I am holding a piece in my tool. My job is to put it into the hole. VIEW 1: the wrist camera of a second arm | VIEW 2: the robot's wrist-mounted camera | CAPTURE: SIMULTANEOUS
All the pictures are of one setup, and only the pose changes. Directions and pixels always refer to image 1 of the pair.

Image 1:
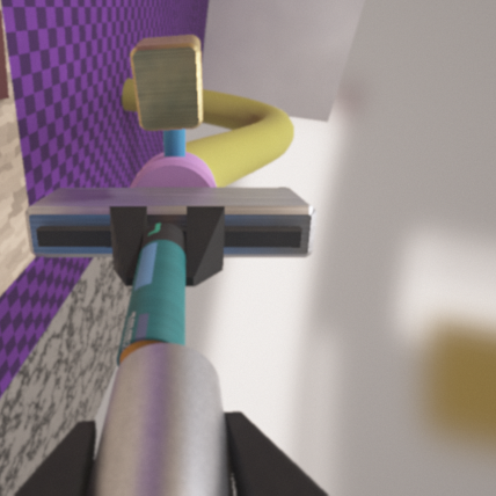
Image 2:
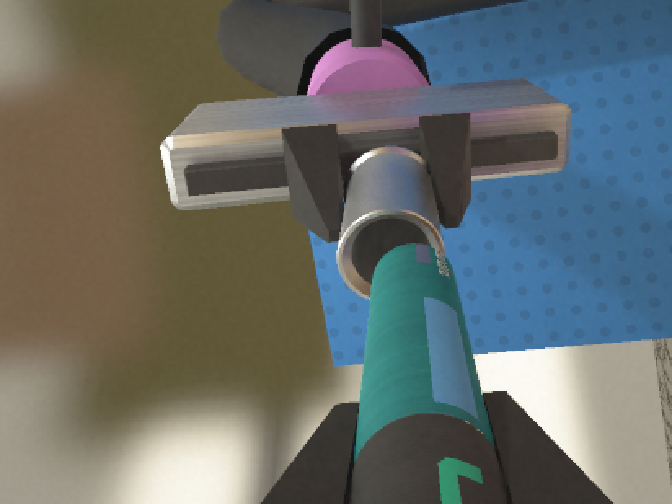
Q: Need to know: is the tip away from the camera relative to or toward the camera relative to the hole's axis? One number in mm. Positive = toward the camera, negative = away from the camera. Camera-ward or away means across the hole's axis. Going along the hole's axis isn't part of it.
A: -1

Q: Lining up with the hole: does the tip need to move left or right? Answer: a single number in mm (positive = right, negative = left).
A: 5

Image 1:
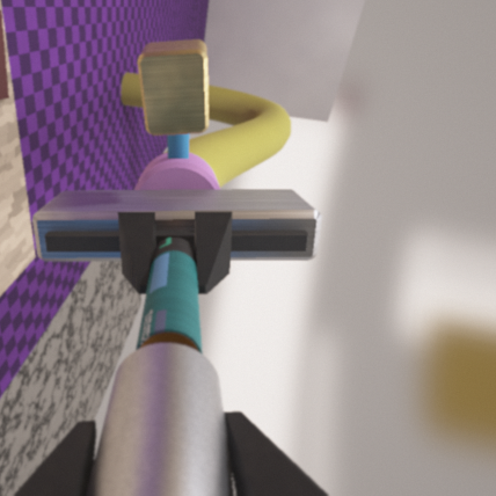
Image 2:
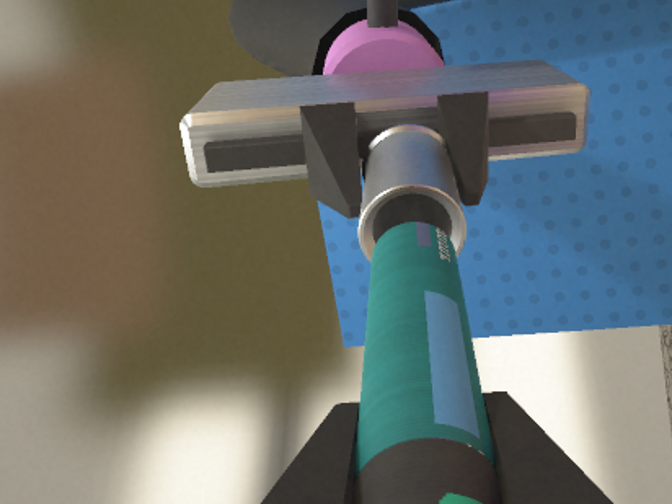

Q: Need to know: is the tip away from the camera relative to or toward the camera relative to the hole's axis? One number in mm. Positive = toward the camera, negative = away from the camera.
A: 0

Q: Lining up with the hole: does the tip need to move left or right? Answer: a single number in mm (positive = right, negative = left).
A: 0

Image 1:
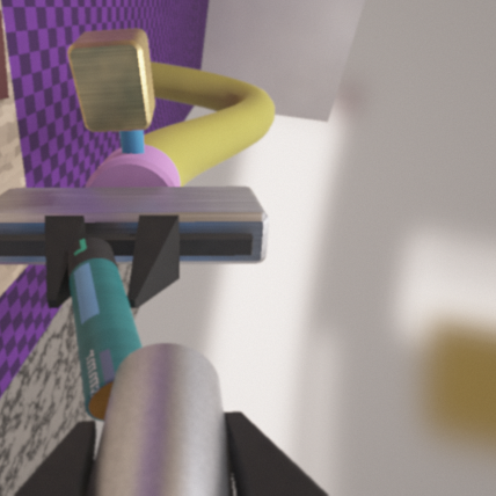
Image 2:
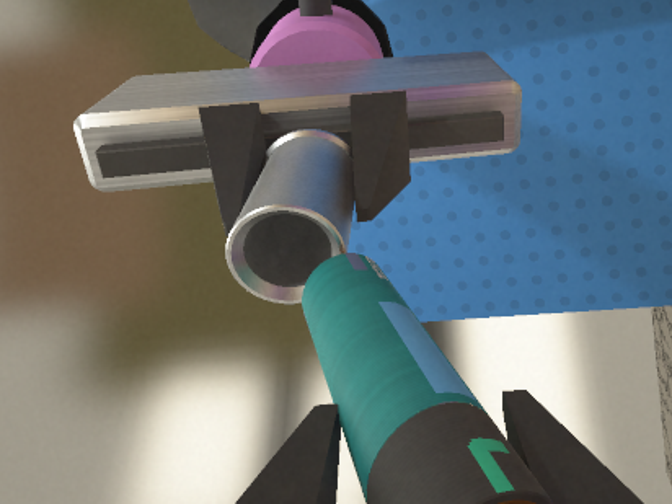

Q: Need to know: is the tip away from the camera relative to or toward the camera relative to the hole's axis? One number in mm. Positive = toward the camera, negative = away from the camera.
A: -9

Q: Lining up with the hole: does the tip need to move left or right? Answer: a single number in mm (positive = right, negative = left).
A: 11

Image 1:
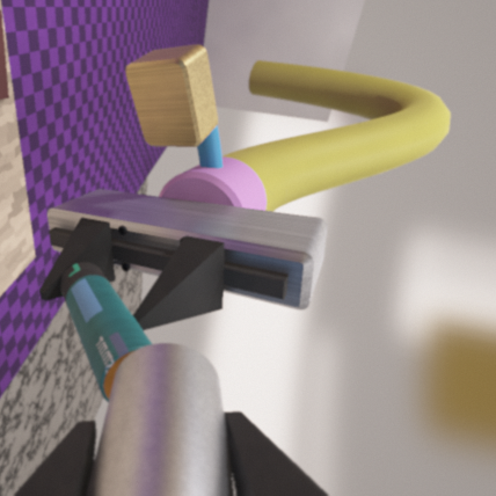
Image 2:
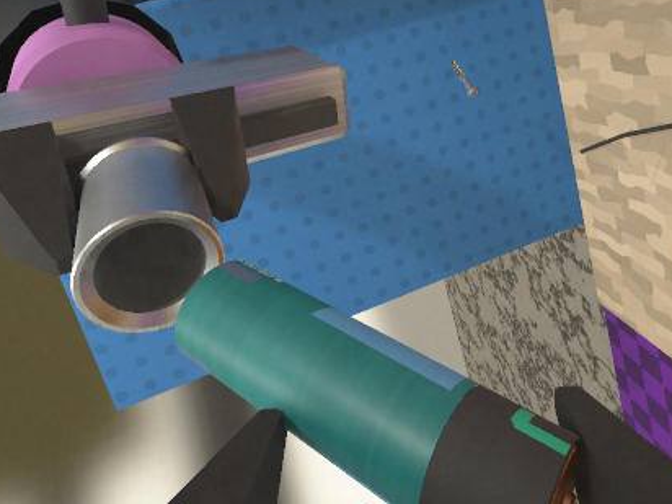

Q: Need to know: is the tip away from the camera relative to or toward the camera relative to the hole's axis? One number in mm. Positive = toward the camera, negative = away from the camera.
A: -7

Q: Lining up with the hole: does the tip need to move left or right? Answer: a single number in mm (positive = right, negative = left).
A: 9

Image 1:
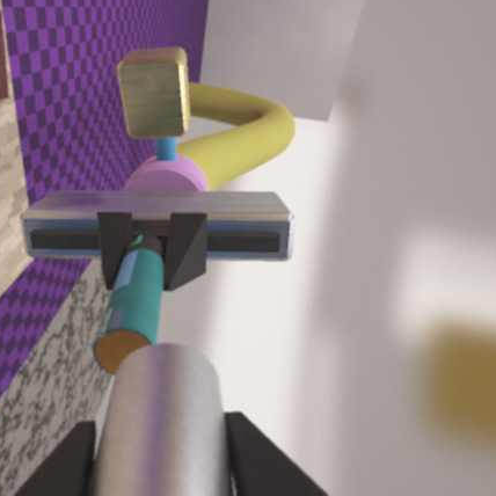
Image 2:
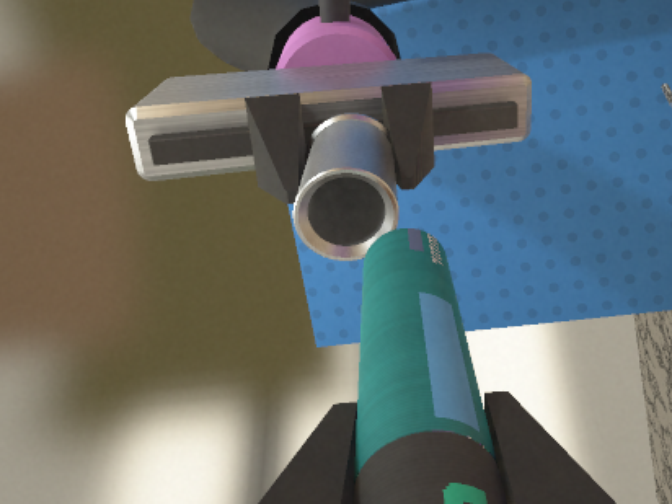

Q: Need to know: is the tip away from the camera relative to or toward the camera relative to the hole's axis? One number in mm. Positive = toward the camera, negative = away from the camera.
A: -6

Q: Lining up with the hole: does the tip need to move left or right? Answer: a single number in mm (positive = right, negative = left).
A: 12

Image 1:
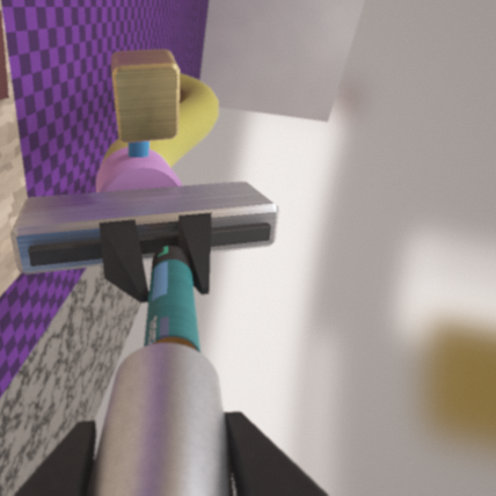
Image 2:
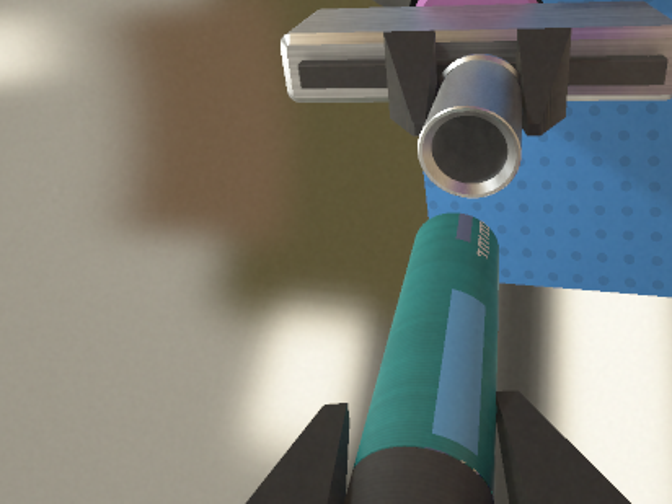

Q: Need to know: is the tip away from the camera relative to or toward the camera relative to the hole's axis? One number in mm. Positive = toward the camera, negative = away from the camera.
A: -11

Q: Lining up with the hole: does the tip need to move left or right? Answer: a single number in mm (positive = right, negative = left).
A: -1
